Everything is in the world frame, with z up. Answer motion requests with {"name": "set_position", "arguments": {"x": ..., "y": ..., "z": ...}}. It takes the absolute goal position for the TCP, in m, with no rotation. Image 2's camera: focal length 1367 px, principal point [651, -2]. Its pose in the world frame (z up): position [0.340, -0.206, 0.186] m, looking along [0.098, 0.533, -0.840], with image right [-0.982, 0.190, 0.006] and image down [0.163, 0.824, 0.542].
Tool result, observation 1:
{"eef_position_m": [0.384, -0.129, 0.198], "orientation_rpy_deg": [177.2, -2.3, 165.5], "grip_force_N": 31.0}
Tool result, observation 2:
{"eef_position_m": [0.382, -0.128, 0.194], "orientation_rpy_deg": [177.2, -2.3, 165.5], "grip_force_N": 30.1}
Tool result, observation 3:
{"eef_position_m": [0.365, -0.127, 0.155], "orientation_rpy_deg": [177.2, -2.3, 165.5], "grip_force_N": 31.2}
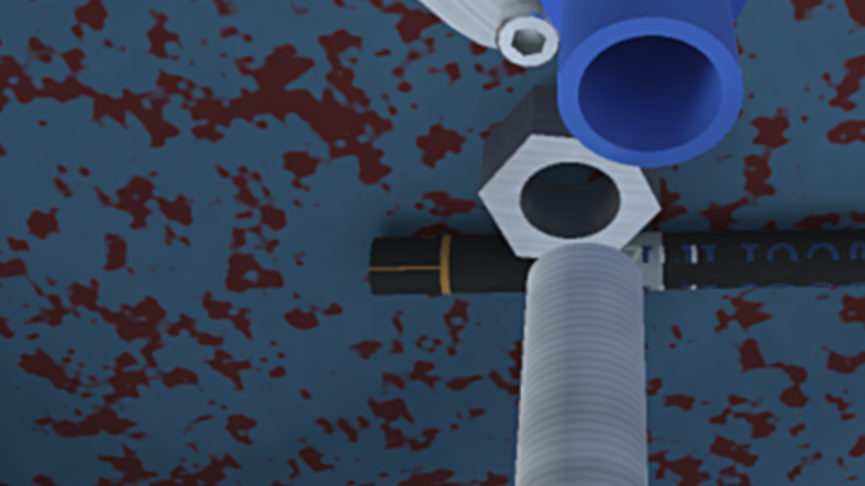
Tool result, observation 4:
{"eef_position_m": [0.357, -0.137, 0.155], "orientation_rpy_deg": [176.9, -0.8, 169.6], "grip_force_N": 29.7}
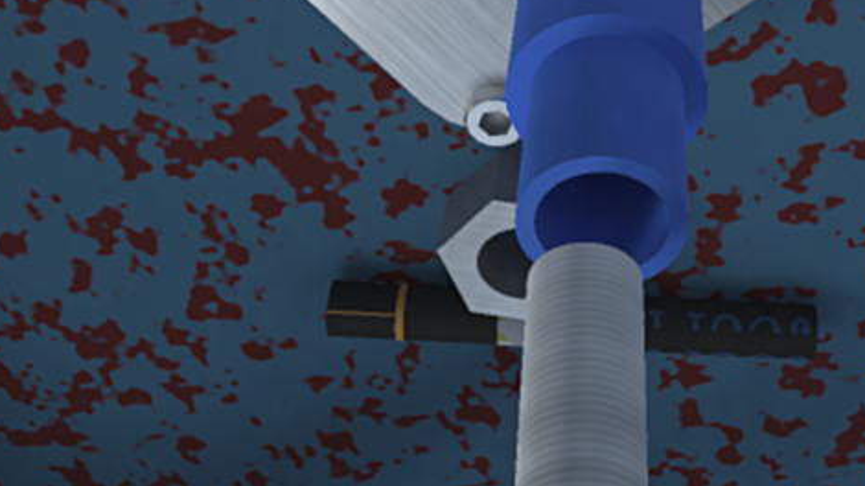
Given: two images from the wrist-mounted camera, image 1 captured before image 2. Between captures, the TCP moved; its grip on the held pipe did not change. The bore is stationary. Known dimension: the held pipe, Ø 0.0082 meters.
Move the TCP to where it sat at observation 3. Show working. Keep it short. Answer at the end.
Now at [0.357, -0.137, 0.155]
Move by [0.008, 0.010, 0.000]
x: 0.357 + 0.008 = 0.365
y: -0.137 + 0.010 = -0.127
z: 0.155 + 0.000 = 0.155
Answer: {"name": "set_position", "arguments": {"x": 0.365, "y": -0.127, "z": 0.155}}
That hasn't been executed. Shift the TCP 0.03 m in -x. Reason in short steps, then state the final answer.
Now at [0.357, -0.137, 0.155]
Move by [-0.030, 0.000, 0.000]
x: 0.357 - 0.030 = 0.327
y: -0.137 + 0.000 = -0.137
z: 0.155 + 0.000 = 0.155
Answer: {"name": "set_position", "arguments": {"x": 0.327, "y": -0.137, "z": 0.155}}
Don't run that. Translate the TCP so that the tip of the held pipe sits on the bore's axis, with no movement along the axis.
{"name": "set_position", "arguments": {"x": 0.356, "y": -0.138, "z": 0.155}}
